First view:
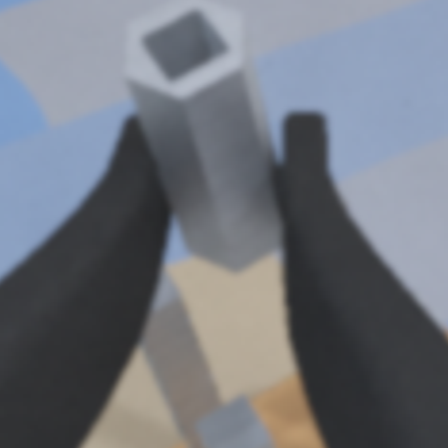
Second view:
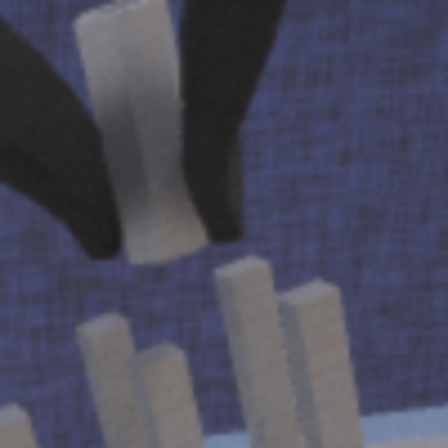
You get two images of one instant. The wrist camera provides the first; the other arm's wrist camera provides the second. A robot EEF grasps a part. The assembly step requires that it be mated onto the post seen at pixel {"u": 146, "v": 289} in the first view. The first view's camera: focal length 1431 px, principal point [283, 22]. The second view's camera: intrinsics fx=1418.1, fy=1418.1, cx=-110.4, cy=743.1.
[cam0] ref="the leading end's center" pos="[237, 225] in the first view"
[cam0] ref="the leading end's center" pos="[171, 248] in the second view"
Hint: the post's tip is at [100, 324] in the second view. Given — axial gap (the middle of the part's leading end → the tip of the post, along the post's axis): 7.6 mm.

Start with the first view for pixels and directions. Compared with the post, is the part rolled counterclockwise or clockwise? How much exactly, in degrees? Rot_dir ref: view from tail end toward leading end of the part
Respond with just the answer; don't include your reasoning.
0°
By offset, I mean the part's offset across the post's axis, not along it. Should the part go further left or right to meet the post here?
left
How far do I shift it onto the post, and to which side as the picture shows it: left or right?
12.3 mm to the left
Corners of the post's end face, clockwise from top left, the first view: [110, 283], [157, 255], [182, 295], [134, 323]
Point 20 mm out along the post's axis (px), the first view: [106, 195]
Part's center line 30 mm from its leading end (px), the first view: [189, 61]
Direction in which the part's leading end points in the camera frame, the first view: [0.13, 0.64, 0.76]
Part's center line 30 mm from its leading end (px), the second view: [123, 27]
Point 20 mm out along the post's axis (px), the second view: [66, 189]
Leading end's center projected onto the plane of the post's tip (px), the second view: [183, 298]
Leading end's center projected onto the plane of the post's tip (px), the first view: [247, 259]
